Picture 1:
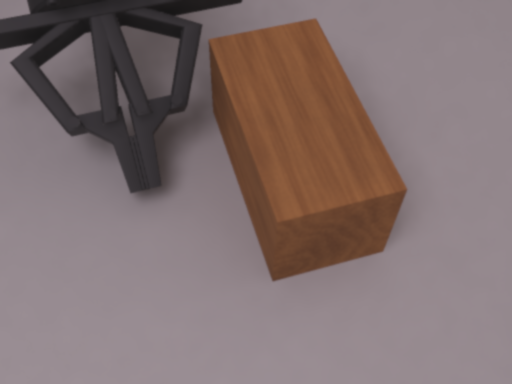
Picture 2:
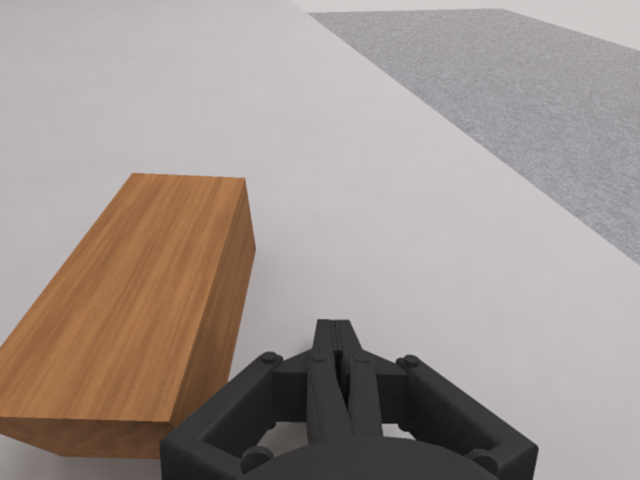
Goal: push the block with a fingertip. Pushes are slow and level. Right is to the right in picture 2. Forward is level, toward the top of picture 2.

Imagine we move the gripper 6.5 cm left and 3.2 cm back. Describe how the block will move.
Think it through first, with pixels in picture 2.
The push goes from (332, 338) to (142, 422).
In picture 2, it goes mostly left.
The center of mass is at (166, 297). Projected to the push's height, it's at (178, 318).
The push's line passes below the center of mass.
Pushing left, below the center of mass, turns it clockwise.
Answer: It slides, and turns clockwise by about 30° (seen from above).
